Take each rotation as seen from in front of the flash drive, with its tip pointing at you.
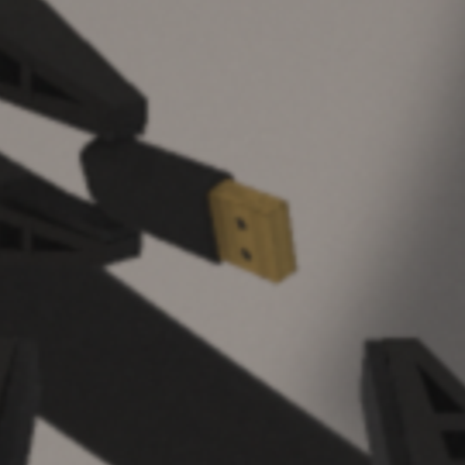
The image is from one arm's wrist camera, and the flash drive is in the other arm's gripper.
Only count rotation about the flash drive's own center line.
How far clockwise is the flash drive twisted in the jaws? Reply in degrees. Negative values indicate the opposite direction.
-18
